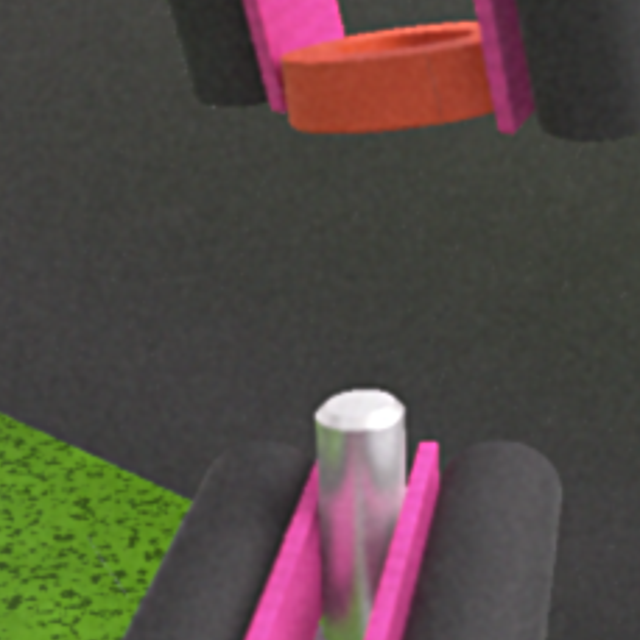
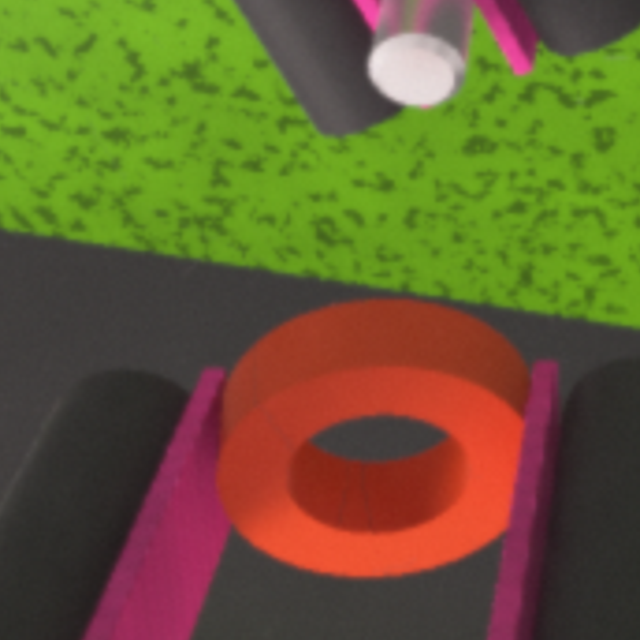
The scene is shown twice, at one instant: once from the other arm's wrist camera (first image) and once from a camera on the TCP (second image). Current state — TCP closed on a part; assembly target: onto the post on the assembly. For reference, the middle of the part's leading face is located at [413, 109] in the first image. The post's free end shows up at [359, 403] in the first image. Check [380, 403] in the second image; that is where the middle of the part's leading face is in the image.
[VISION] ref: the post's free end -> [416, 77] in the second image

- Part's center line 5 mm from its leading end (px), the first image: [405, 47]
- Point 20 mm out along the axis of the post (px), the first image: [352, 150]
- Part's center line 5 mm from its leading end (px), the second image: [379, 468]
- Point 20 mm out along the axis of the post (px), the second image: [378, 296]
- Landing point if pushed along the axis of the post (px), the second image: [419, 159]
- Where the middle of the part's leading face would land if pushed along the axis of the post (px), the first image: [419, 369]

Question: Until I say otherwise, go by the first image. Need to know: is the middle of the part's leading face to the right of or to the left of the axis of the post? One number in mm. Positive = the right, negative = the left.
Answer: 4.7

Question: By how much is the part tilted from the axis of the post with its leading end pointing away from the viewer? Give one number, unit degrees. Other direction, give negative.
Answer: -3

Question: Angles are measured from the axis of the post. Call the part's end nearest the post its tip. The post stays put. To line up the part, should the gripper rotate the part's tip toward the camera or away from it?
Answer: Rotate the tip 3° away from the camera.

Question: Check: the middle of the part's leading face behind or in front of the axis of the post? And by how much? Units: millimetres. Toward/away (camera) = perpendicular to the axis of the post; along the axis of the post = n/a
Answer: Behind, 6.2 mm

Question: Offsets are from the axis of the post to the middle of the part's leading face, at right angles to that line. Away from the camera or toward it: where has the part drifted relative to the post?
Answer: Away from it

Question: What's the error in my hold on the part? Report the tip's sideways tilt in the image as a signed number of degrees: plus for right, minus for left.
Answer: 6°

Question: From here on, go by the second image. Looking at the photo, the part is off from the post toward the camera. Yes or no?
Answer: No
